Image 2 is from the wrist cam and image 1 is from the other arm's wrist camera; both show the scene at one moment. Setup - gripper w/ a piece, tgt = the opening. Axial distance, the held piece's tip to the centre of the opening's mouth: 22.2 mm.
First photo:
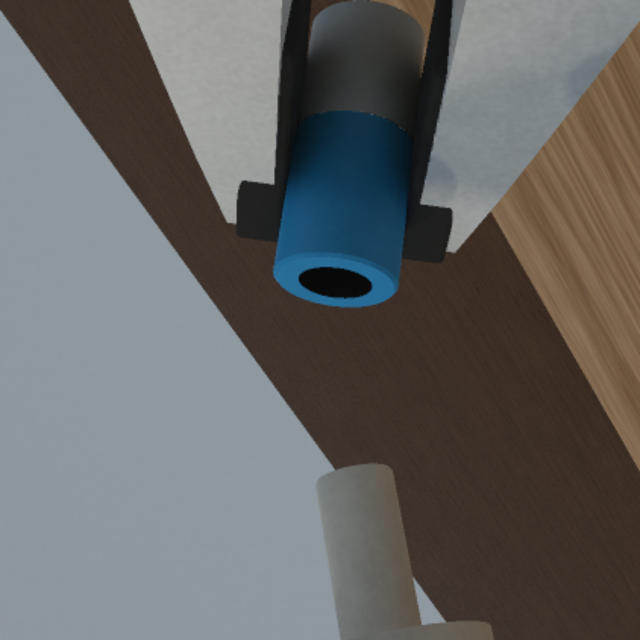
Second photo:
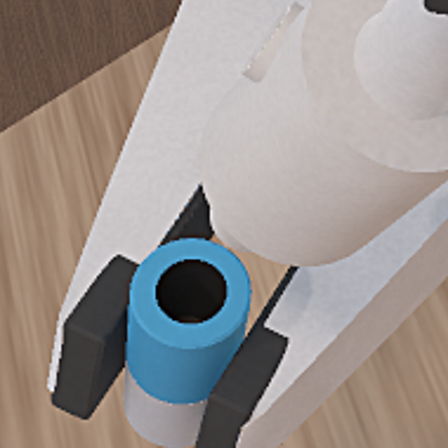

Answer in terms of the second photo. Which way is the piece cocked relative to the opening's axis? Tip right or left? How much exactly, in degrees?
Left, 15°
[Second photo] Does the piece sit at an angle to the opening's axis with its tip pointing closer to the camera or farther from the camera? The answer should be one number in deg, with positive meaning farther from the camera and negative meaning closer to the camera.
6
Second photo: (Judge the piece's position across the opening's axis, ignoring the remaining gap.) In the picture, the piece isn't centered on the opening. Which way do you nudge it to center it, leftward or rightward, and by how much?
Leftward, 4.8 mm
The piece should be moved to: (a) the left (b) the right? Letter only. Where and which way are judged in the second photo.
a
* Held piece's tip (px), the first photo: (353, 475)
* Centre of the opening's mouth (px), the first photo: (335, 283)
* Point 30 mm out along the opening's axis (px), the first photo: (299, 548)
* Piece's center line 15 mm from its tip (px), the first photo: (379, 621)
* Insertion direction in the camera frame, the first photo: [0.10, -0.88, 0.46]
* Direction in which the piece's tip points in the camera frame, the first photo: [-0.19, -0.88, 0.44]
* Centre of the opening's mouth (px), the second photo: (191, 291)
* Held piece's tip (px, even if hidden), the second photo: (244, 218)
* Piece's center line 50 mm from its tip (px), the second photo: (419, 55)
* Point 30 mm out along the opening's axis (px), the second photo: (205, 178)
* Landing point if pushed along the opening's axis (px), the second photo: (231, 298)
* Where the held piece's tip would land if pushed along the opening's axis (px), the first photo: (376, 283)
